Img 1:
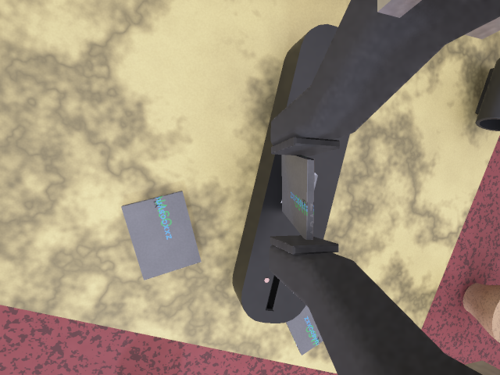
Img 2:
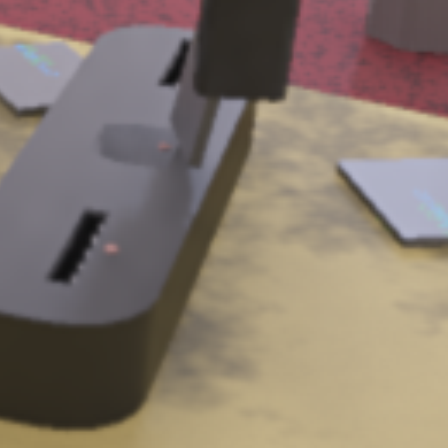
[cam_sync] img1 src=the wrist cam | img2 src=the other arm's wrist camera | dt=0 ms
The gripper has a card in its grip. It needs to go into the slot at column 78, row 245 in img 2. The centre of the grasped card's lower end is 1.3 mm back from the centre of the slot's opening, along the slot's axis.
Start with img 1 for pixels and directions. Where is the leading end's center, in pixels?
[284, 181]

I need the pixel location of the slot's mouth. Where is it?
[324, 88]

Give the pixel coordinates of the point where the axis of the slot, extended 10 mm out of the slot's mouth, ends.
[339, 81]

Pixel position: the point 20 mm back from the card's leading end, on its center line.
[298, 192]

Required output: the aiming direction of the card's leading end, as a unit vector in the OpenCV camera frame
[-0.12, -0.21, 0.97]

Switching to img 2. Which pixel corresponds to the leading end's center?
[184, 144]

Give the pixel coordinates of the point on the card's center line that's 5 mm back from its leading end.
[192, 115]

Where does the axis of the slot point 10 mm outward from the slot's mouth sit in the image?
[84, 182]

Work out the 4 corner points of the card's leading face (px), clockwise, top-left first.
[169, 120], [181, 123], [200, 169], [187, 166]

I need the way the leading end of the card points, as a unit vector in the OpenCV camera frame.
[-0.21, 0.91, 0.37]

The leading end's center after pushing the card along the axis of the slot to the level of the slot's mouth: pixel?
[183, 151]

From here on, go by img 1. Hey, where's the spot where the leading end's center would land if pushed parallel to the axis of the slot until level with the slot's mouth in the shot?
[283, 181]

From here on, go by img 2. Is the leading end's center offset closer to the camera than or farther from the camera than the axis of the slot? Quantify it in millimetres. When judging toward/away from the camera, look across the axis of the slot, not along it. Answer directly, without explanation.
39 mm farther

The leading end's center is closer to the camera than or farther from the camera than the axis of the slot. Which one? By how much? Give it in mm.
39 mm farther

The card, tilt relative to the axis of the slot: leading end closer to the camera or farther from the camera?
closer

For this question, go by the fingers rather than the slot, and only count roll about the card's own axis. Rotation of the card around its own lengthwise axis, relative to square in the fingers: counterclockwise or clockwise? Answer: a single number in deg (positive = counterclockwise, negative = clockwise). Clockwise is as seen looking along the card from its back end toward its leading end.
4

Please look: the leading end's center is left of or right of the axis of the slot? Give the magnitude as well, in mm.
14 mm right

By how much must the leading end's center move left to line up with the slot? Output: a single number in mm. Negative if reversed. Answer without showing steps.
14

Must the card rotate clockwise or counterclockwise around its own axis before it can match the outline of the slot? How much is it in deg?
17° clockwise

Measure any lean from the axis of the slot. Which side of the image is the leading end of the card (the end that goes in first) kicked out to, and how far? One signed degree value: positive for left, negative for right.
9°

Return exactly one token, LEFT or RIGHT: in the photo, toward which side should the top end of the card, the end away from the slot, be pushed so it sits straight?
LEFT
